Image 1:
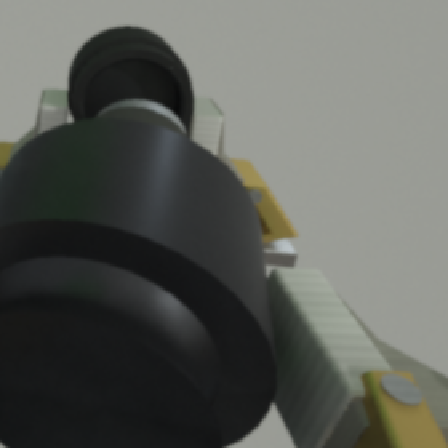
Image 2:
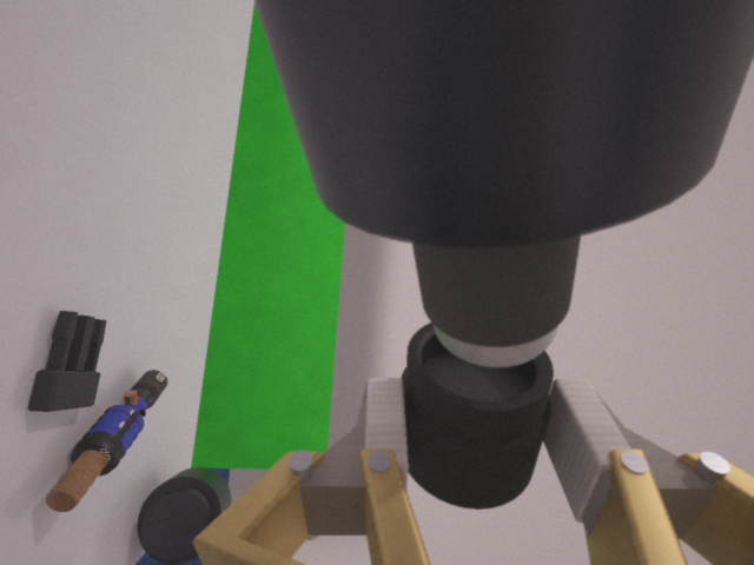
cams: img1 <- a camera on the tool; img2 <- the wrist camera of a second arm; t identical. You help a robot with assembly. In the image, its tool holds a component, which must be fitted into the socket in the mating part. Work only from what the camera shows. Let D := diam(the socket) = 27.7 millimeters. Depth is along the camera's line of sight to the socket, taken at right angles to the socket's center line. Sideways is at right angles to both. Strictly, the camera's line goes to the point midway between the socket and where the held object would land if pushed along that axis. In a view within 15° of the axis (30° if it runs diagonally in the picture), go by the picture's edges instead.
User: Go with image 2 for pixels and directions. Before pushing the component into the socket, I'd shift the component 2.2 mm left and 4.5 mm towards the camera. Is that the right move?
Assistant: No. That move goes the wrong way. Swing the component's back end 7 degrees right and 13 degrees away from the camera, pivoting on its tip. Move the component 2.2 mm left and 4.5 mm away from the camera. Then push it straight in.
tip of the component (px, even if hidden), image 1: (137, 139)
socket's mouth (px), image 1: (131, 107)
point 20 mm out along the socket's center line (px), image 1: (139, 130)
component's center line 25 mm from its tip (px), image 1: (125, 190)
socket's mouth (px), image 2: (477, 355)
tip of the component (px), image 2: (493, 322)
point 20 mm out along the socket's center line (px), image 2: (488, 285)
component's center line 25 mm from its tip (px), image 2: (491, 225)
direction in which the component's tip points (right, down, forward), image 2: [0.20, 0.75, 0.63]
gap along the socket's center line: 13.6 mm
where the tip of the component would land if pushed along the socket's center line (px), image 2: (485, 369)
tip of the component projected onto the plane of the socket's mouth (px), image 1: (132, 122)
